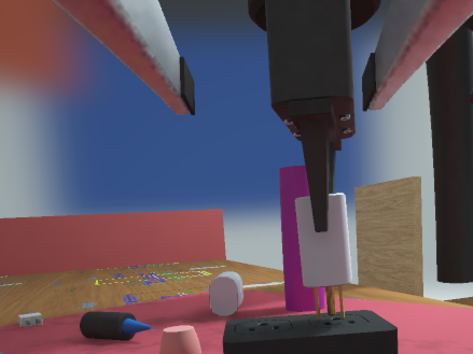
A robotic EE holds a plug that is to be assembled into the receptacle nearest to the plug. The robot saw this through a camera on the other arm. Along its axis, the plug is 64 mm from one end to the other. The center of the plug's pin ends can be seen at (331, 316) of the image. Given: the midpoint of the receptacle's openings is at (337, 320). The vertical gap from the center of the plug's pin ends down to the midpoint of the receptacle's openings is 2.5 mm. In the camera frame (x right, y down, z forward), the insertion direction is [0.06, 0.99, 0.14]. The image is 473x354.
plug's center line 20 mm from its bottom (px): (328, 280)
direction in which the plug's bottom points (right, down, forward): [0.10, 0.98, 0.15]
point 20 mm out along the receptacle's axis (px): (336, 284)
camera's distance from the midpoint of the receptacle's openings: 26.3 cm
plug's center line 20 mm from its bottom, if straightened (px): (329, 279)
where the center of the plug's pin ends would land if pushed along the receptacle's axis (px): (331, 321)

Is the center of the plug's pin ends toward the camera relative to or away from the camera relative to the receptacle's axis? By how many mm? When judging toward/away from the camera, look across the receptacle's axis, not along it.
Hard to tell from this view: somewhere between 4.0 mm toward and 9.0 mm away. I'd look again from closer, or from another side.

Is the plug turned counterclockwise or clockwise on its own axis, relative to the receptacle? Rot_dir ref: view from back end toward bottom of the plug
clockwise

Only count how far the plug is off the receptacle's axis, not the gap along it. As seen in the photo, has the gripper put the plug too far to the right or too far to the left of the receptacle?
It has put it too far to the left.

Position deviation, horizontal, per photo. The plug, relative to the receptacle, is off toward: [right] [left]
Left

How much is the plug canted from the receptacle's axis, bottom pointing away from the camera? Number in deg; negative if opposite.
0.7
